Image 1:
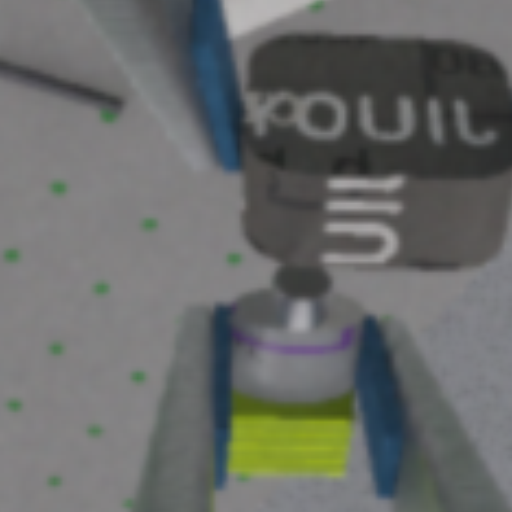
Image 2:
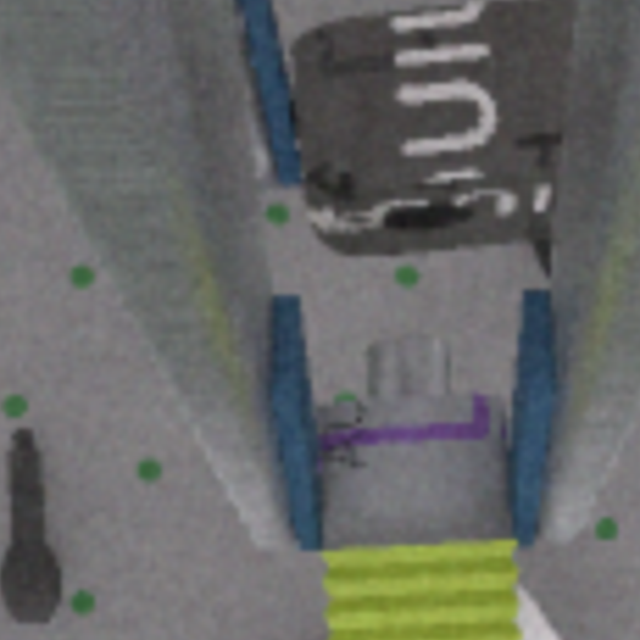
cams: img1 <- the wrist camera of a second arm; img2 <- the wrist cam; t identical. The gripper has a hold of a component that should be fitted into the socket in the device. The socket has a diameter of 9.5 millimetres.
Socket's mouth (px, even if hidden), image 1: x=333, y=201
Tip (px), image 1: x=303, y=279
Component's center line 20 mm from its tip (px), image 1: x=290, y=377
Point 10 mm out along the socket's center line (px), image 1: x=329, y=257
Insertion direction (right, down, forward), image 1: [0.08, -0.77, -0.63]
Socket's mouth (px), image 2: x=427, y=217
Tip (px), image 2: x=406, y=345
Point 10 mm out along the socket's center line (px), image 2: x=437, y=314
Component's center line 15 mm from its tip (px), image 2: x=415, y=495
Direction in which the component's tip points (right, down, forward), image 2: [-0.06, -1.00, 0.07]
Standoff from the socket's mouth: 13.0 mm
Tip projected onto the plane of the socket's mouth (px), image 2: x=393, y=217
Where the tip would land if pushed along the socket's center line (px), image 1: x=307, y=207

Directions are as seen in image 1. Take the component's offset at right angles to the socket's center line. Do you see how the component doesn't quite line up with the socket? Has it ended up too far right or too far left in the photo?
It's ended up too far left.
